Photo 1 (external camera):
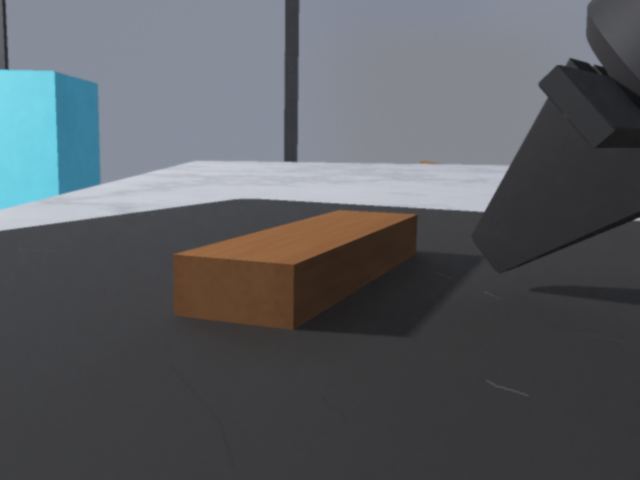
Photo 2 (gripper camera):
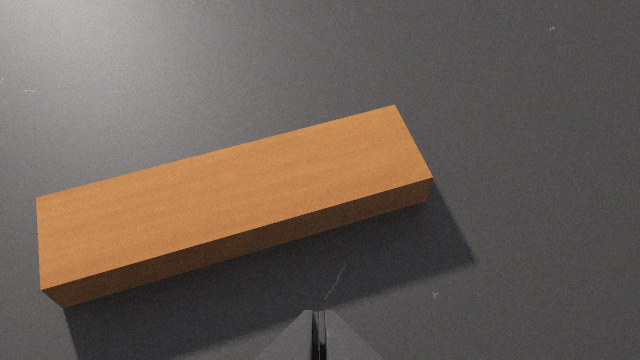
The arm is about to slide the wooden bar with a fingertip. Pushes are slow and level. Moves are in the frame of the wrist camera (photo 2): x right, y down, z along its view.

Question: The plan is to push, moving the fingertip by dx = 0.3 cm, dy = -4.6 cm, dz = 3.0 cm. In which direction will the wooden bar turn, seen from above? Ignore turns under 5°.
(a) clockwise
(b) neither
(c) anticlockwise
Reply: c

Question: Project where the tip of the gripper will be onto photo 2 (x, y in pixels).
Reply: (328, 171)

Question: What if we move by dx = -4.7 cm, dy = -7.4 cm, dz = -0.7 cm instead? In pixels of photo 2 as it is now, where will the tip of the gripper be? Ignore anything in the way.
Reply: (147, 66)
